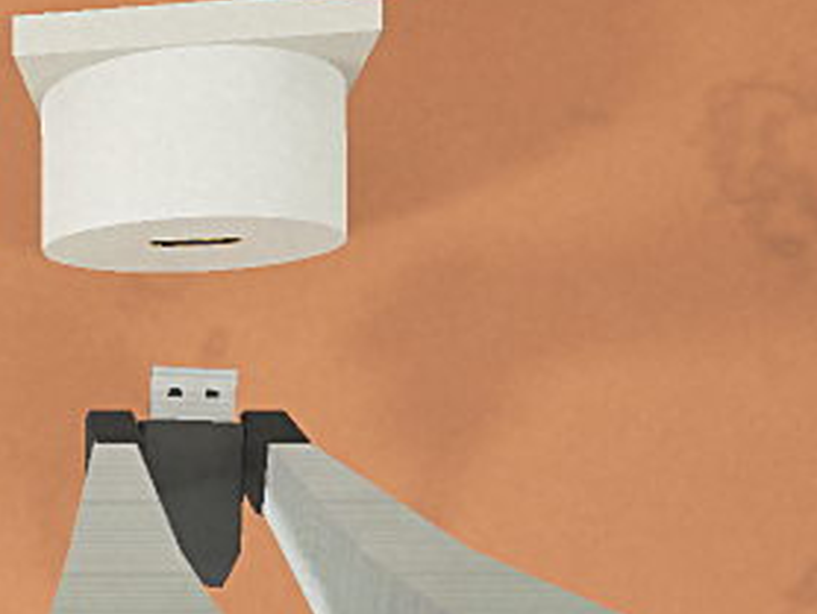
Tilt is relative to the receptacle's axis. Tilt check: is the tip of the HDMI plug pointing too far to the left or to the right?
right
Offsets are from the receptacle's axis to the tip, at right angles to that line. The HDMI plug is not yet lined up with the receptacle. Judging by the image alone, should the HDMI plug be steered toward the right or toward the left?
Toward the right
